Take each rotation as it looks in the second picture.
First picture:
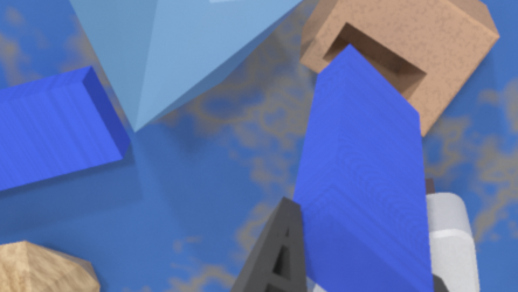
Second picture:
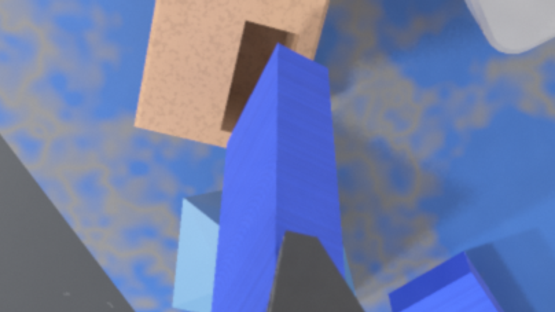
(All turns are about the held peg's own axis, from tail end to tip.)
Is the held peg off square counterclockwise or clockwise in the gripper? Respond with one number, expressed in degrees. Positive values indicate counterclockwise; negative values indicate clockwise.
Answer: -12

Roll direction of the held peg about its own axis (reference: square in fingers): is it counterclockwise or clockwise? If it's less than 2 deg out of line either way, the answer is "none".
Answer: clockwise
